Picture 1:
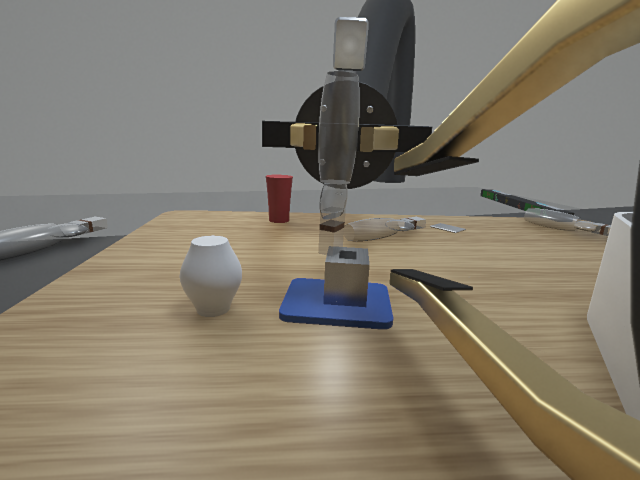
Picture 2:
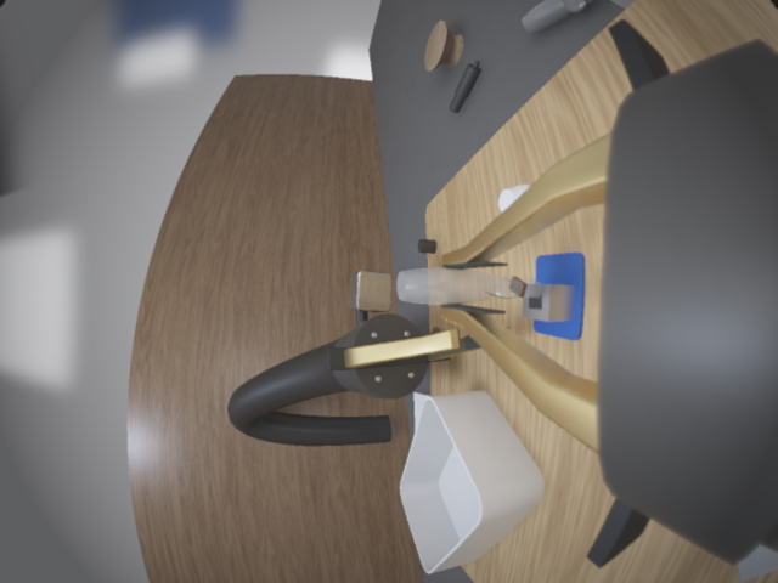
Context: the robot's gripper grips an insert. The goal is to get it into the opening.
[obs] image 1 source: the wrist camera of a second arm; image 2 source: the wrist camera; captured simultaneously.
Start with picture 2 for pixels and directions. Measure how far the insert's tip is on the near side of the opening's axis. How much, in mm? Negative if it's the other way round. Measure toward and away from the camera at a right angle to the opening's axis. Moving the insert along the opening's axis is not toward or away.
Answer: 0.6
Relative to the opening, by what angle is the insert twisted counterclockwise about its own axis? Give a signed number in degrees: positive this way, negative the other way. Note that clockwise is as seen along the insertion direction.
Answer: -22.5
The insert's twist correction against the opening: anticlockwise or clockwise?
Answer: The twist correction is anticlockwise.
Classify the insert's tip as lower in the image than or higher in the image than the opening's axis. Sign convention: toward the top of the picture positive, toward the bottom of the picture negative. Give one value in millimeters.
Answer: 8.5
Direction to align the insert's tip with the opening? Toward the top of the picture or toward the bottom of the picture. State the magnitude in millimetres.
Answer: Down, 8.5 mm
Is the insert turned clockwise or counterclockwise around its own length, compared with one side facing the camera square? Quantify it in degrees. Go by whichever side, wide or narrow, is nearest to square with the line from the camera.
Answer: Clockwise, 23.2°
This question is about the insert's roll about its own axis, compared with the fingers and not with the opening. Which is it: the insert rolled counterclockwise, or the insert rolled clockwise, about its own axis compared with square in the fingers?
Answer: Clockwise
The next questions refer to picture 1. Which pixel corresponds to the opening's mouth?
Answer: x=347, y=254
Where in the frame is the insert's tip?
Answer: x=330, y=252
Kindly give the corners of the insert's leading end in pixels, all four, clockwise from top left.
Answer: x=318, y=253, x=328, y=247, x=341, y=250, x=332, y=256
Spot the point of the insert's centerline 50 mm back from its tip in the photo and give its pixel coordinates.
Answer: x=337, y=147
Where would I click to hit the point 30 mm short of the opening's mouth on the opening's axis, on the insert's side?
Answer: x=351, y=193
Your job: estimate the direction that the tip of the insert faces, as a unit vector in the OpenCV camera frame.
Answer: [-0.06, 0.96, 0.28]
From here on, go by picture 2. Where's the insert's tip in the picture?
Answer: x=535, y=286
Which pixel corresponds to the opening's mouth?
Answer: x=535, y=301
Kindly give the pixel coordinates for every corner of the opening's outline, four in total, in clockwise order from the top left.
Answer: x=529, y=294, x=542, y=294, x=541, y=309, x=528, y=308
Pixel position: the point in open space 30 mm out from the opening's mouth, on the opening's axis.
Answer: x=493, y=301
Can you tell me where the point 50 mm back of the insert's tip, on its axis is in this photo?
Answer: x=459, y=286
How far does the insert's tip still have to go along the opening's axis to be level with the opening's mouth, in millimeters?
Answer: 0.7 mm
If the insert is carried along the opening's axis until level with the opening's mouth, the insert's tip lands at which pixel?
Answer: x=536, y=286
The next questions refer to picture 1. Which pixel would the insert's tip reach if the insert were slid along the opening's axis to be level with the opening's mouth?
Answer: x=330, y=253
